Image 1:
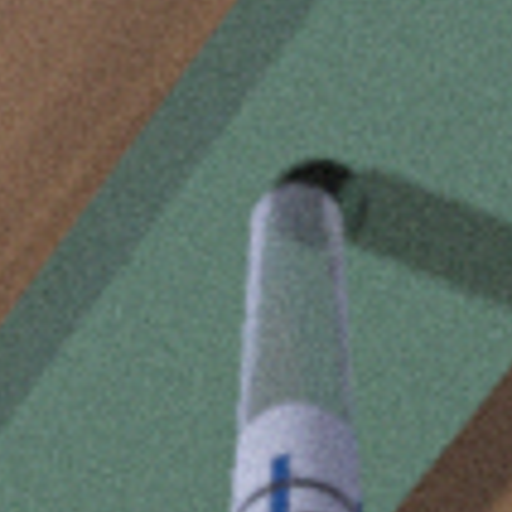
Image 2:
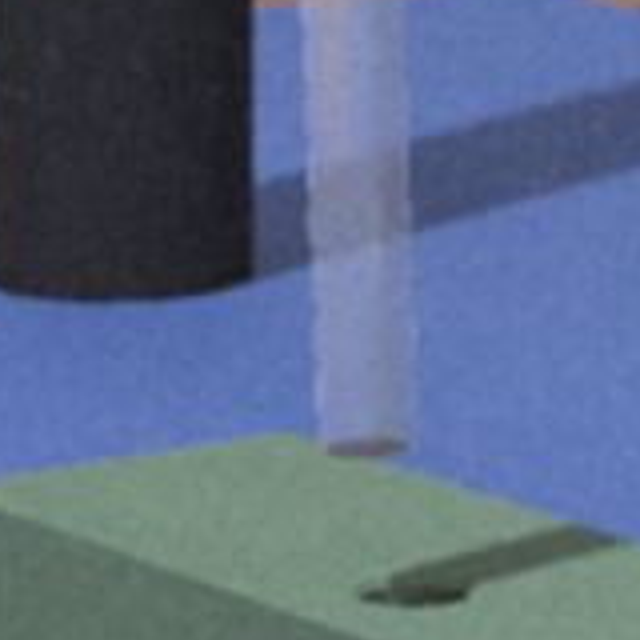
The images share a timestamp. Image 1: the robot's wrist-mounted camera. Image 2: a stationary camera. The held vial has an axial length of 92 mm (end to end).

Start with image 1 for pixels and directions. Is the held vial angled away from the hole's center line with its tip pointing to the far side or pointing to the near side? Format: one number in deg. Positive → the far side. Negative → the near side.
2

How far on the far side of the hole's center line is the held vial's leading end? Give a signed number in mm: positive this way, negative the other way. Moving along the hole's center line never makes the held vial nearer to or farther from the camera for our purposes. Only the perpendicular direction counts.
-3
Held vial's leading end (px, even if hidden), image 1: [296, 223]
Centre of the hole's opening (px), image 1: [321, 206]
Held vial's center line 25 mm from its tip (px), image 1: [297, 336]
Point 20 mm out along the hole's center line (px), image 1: [325, 292]
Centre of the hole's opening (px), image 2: [414, 591]
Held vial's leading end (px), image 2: [368, 447]
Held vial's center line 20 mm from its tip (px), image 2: [359, 206]
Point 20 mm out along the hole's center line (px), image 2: [414, 352]
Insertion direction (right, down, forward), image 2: [-0.01, 0.99, 0.13]
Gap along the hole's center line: 12 mm
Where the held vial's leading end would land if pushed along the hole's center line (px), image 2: [367, 595]
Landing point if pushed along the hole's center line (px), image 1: [295, 174]
